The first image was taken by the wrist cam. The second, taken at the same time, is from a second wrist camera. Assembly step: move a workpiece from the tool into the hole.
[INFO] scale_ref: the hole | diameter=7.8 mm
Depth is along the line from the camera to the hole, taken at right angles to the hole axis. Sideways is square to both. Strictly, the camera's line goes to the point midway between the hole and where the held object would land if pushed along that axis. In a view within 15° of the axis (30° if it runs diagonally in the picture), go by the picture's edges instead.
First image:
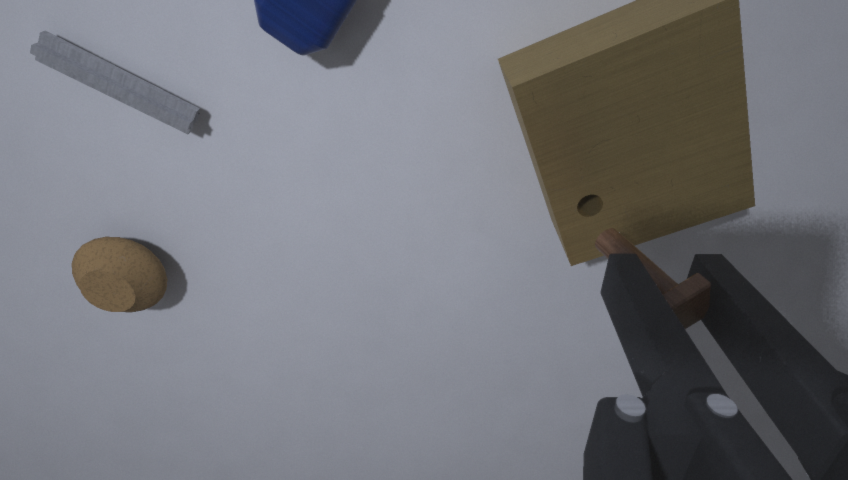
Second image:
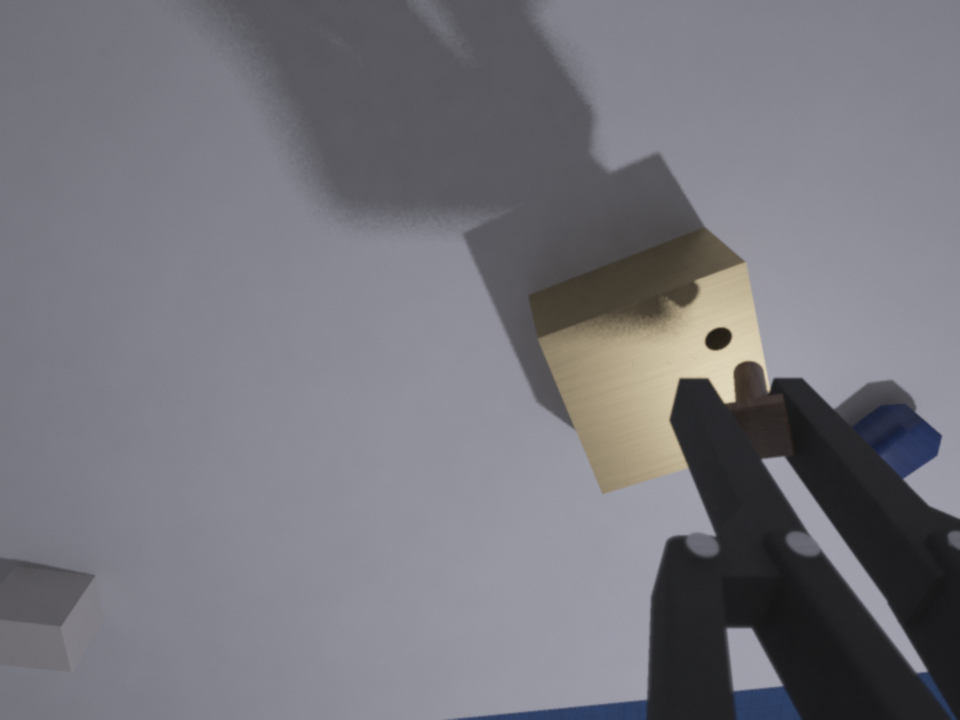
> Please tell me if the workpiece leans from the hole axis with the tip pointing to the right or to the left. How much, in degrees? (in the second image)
12 degrees right
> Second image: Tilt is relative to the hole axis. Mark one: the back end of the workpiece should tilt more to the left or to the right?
right
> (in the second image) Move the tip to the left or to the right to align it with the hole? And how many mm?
0.5 mm left
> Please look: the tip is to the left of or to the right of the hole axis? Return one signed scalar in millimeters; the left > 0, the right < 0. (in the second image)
-0.5
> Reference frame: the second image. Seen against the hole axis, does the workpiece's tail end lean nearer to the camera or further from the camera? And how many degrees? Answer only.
18 degrees nearer
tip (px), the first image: [606, 238]
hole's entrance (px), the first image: [589, 205]
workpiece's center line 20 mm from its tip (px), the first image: [656, 285]
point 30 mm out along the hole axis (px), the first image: [622, 263]
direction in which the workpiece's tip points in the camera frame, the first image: [-0.37, -0.58, 0.73]
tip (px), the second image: [748, 373]
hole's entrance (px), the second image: [718, 339]
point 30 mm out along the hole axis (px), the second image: [766, 399]
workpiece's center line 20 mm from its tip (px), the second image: [753, 410]
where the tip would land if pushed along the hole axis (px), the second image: [720, 338]
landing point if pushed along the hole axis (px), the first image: [587, 206]
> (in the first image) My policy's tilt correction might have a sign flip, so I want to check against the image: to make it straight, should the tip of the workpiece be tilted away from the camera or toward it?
The tip should be tilted away from the camera.
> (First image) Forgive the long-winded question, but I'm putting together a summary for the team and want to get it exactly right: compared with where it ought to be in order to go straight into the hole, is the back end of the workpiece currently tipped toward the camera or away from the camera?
Away
